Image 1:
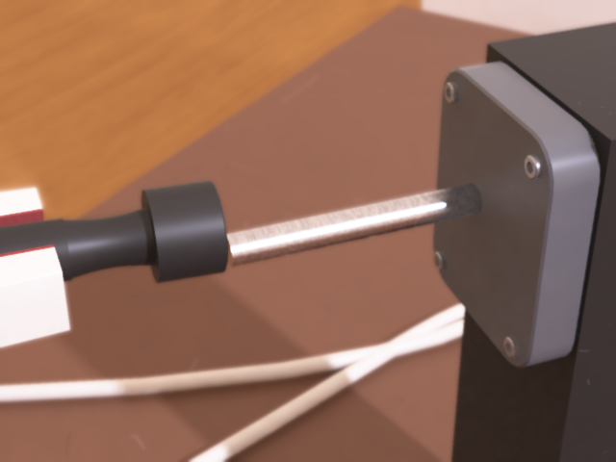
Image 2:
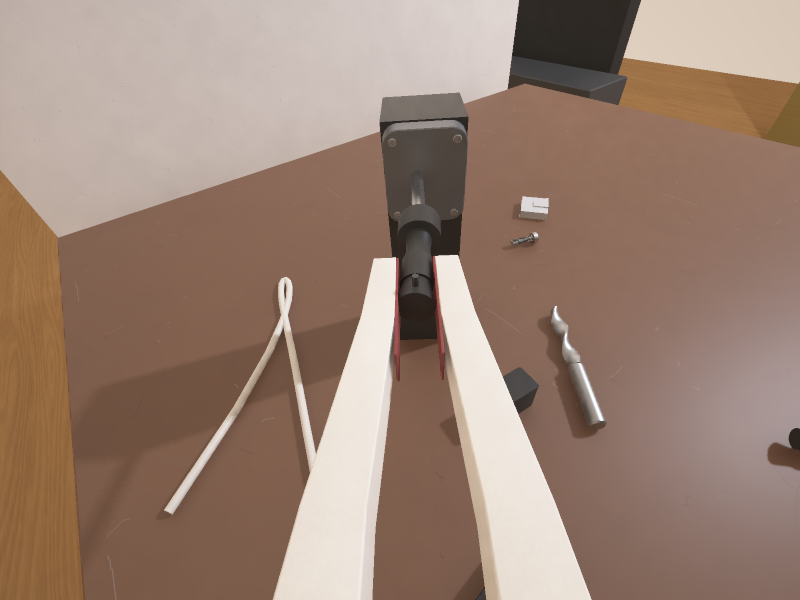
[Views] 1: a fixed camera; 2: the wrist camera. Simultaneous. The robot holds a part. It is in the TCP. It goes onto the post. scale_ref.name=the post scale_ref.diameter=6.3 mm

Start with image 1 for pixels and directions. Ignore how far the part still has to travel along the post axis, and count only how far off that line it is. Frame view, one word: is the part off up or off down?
up
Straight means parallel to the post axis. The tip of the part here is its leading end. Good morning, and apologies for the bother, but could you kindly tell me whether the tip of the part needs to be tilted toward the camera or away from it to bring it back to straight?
Away
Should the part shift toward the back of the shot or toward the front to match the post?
Toward the back
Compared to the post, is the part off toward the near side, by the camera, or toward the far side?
Toward the near side, 3.1 mm.
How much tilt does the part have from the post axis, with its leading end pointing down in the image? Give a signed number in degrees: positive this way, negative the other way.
3
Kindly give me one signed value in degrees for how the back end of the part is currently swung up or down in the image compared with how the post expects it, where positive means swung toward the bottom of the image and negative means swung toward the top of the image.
-3°
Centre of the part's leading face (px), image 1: (217, 226)
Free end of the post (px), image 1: (227, 251)
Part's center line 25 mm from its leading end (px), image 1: (79, 247)
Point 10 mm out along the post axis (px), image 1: (175, 262)
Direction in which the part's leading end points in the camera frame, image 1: [0.96, -0.15, 0.25]
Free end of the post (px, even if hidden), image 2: (420, 231)
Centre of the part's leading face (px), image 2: (419, 222)
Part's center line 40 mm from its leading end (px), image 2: (416, 287)
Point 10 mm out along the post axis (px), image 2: (420, 246)
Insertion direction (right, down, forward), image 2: [0.01, -0.70, 0.72]
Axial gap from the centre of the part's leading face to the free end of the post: 1.6 mm
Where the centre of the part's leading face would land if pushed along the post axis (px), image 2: (419, 220)
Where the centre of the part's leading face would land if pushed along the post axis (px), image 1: (225, 224)
